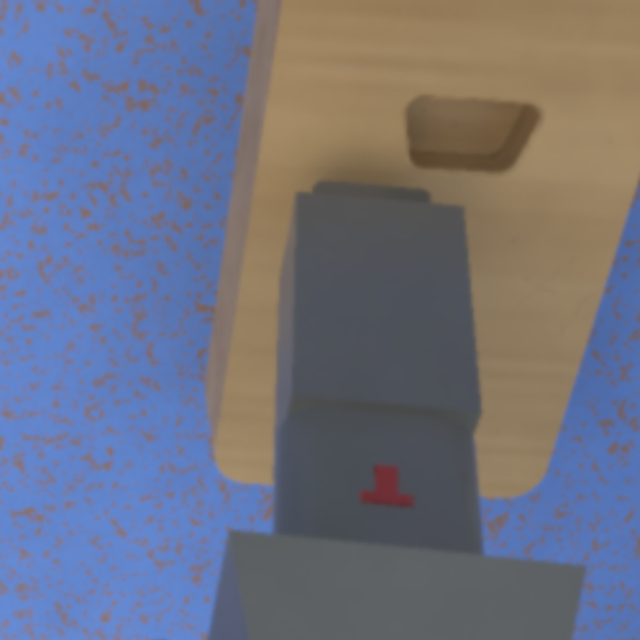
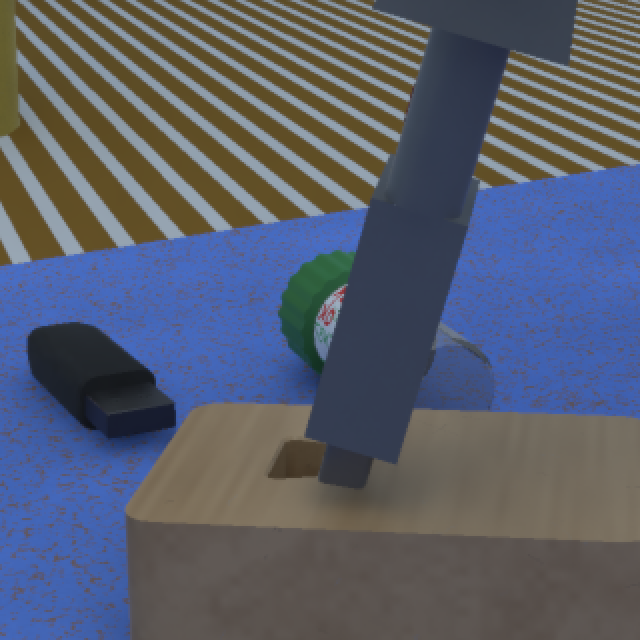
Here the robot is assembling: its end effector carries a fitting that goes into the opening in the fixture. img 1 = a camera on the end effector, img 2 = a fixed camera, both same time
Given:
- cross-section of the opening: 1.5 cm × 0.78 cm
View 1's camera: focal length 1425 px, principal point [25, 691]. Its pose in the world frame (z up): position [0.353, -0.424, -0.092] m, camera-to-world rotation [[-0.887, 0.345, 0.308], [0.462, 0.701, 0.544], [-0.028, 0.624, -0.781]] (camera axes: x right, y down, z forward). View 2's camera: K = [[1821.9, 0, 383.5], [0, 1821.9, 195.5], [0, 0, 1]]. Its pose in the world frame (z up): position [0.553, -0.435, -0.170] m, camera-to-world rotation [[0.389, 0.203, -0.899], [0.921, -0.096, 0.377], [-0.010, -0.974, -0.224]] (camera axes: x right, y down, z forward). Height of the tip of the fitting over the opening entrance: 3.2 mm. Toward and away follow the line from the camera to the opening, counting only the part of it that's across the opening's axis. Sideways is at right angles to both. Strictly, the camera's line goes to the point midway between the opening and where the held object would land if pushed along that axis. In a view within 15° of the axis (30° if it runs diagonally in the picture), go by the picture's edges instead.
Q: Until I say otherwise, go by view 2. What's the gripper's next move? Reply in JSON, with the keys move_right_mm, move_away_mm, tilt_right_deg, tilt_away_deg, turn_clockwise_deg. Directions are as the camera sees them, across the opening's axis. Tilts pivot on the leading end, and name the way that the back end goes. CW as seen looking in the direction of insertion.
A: {"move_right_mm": -5.5, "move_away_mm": 11.6, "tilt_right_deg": -15, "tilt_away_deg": 8, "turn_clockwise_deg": 1}
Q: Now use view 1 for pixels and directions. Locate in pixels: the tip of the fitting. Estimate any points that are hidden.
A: [367, 206]
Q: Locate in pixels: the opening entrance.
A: [468, 137]
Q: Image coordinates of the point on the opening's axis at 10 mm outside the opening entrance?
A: [488, 167]
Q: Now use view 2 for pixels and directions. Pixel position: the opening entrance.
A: [304, 457]
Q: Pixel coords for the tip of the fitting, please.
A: [346, 465]
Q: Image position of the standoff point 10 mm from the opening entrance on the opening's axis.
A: [303, 386]
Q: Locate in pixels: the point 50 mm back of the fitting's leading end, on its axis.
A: [453, 101]
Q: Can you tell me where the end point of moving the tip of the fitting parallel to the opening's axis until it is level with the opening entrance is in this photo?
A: [347, 489]
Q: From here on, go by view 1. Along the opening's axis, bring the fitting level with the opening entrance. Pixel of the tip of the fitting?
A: [363, 196]
